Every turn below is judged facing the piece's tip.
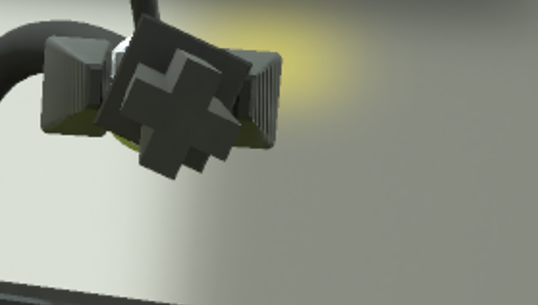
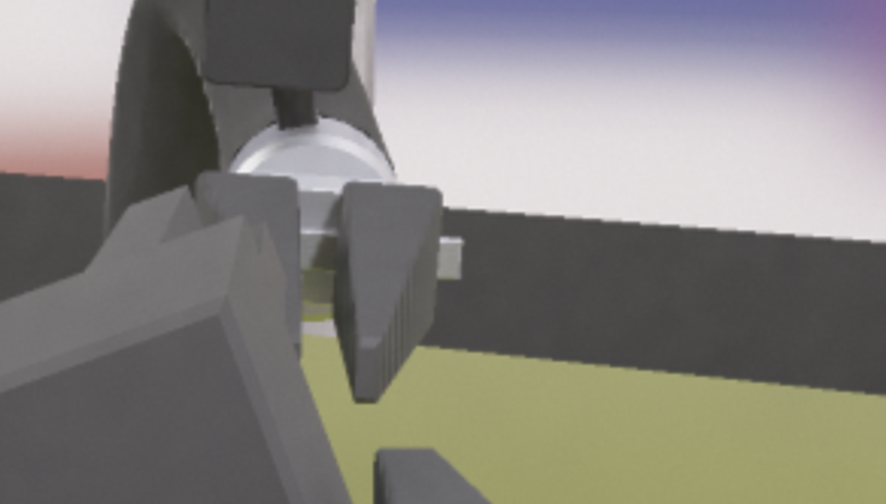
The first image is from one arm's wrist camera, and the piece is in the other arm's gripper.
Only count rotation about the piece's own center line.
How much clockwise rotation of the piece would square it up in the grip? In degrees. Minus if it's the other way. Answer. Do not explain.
-20
